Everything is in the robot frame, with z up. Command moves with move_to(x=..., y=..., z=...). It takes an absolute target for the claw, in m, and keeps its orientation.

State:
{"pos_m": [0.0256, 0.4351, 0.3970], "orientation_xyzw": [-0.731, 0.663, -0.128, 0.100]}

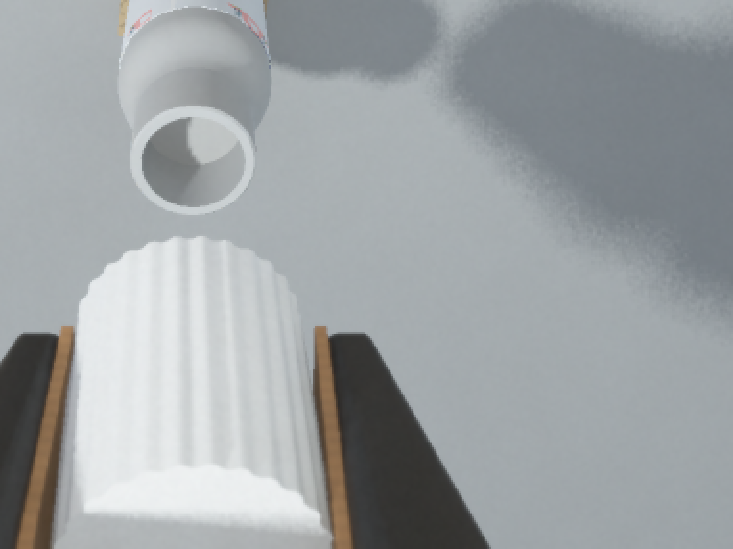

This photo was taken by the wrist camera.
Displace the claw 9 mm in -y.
move_to(x=0.0256, y=0.4261, z=0.3970)
